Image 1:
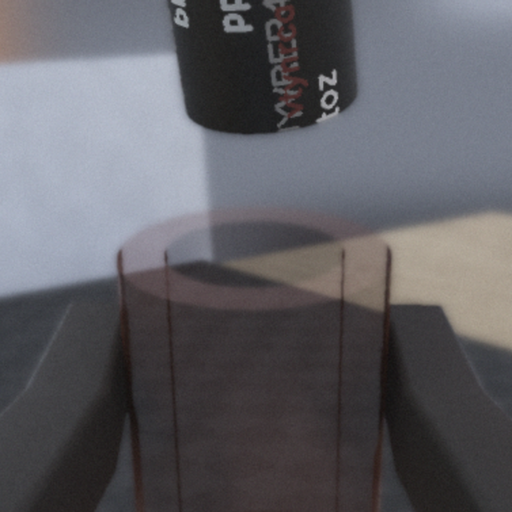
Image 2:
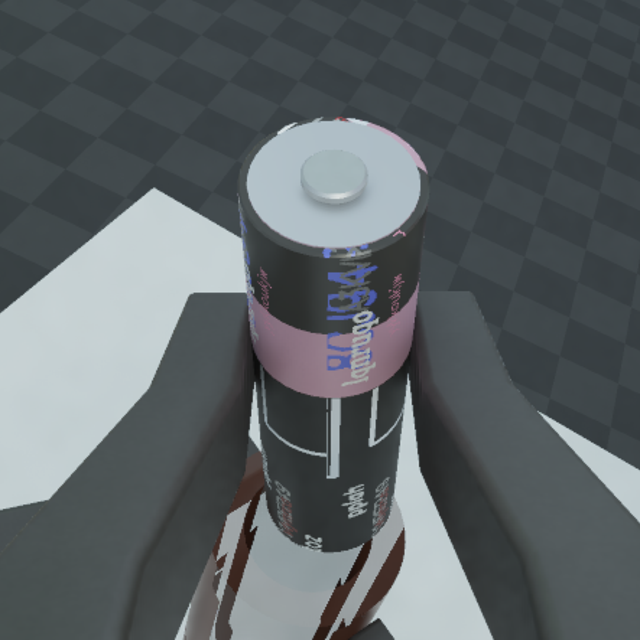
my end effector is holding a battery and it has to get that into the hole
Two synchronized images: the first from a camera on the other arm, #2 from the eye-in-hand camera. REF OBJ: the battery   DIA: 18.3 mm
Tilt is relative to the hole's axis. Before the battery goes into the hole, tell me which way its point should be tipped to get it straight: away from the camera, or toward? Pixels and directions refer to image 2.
Toward

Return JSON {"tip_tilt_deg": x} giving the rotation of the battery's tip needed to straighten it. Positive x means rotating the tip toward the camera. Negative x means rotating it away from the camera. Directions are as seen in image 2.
{"tip_tilt_deg": 3}

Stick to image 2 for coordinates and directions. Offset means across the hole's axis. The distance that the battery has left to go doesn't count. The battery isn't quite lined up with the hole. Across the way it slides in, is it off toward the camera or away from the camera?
toward

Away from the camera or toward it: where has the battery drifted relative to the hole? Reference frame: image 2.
Toward it

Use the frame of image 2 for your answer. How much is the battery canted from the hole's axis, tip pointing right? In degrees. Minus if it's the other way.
+10
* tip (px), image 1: (271, 101)
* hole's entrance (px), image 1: (254, 251)
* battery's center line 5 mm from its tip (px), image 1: (266, 55)
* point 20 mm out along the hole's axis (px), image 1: (251, 74)
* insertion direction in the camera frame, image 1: [0.00, 0.90, 0.44]
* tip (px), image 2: (329, 493)
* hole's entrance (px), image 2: (309, 529)
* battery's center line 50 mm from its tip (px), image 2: (332, 278)
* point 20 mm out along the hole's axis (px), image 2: (332, 470)
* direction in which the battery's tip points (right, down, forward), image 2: [-0.03, 0.61, 0.79]
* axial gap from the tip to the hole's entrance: 17.5 mm
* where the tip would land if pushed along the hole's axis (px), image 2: (309, 544)
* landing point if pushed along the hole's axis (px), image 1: (272, 256)

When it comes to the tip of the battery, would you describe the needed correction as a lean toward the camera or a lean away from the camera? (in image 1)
Toward

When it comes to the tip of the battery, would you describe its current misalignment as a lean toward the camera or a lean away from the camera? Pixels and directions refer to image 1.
Away
